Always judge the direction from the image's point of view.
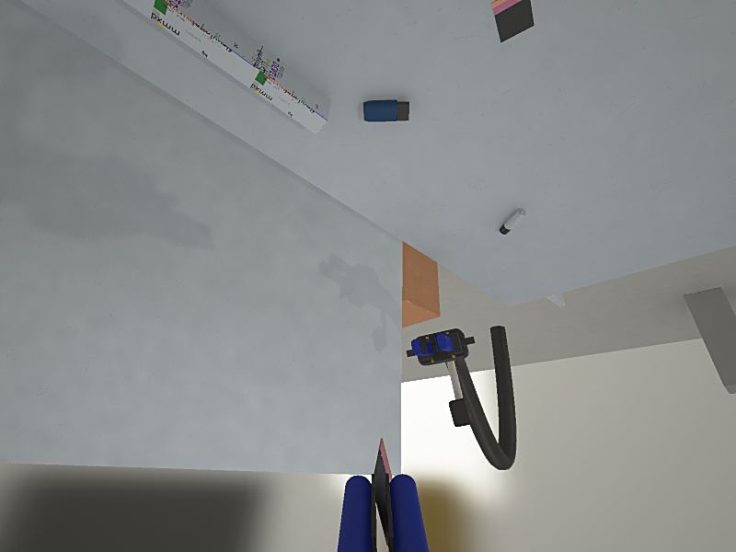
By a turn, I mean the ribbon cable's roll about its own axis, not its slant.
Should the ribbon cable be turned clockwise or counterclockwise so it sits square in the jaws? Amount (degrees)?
clockwise, 11.9°
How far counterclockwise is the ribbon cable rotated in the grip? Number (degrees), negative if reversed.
11.9
